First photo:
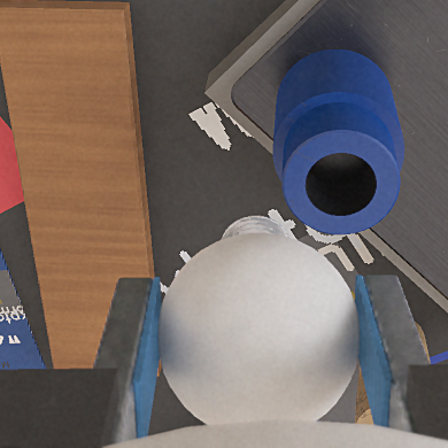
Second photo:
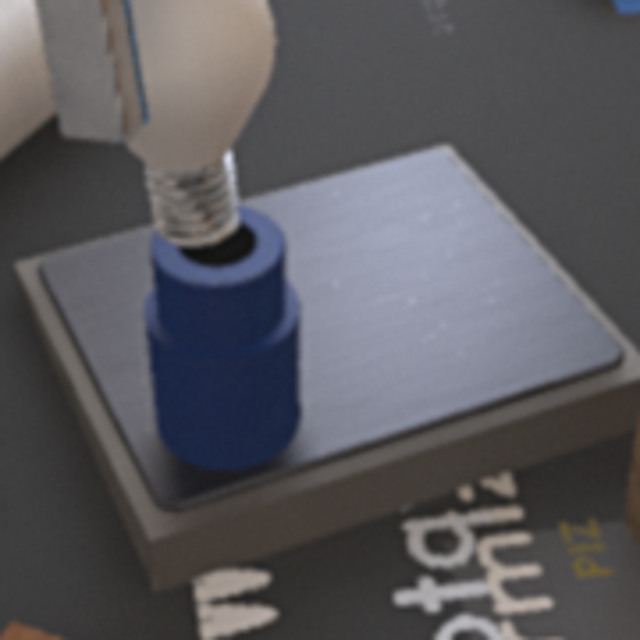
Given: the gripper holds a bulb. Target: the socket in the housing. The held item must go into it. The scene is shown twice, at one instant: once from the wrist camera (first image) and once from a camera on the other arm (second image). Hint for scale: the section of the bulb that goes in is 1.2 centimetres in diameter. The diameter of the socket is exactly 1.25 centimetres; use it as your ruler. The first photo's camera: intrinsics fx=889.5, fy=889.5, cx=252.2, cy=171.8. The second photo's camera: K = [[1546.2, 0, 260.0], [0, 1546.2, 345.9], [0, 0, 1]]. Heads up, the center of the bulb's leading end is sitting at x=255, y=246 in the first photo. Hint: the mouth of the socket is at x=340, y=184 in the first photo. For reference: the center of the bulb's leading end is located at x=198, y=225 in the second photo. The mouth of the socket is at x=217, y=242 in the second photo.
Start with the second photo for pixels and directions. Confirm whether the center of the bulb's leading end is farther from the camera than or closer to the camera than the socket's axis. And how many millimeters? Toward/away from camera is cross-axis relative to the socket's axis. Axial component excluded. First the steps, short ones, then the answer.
The second photo: leading end at x=198, y=225, socket at x=217, y=242
The first photo: leading end at x=255, y=246, socket at x=340, y=184
Let g be the gap along the axis, d the offset away from the second photo's camera, and s the offset to the right in the second photo
s ≈ -2.7 mm
In the second photo it looks 2.5 mm out along the axis: 0.79 g + 0.61 d = 2.5
In the first photo it looks -14.7 mm across the axis (right is positive): 0.94 d + 0.35 s = -14.7
Solving: g = 14.5 mm, d = -14.6 mm
Final answer: 14.6 mm closer
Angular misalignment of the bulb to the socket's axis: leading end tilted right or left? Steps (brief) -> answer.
Leading end at x=198, y=225
30 mm back along its center line: x=167, y=26
If it were straight, that would be at x=184, y=36
The difference has a component of 16.6 px left
At about 7.82 px/mm, that's 16.6 / 7.82 = 2.1 mm
Its rear end leans asin(2.1 / 30) = 4° that way, so its leading end points right
Final answer: right
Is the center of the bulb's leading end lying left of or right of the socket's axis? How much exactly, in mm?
2.7 mm left
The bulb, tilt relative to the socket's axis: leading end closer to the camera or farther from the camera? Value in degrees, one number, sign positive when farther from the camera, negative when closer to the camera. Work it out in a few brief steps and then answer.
Leading end at x=198, y=225
30 mm back along its center line: x=167, y=26
If it were straight, that would be at x=184, y=36
The difference has a component of 13.0 px farther from the camera
At about 3.99 px/mm, that's 13.0 / 3.99 = 3.3 mm
Its rear end leans asin(3.3 / 30) = 6° that way, so its leading end points closer to the camera
Final answer: -6
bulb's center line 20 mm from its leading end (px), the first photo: x=257, y=306
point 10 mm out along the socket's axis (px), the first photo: x=343, y=212
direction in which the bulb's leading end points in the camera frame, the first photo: [-0.01, -0.34, 0.94]
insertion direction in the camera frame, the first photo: [0.05, -0.45, 0.89]
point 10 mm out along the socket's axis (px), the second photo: x=214, y=189
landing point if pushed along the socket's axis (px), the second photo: x=203, y=305
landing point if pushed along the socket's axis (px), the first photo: x=259, y=204
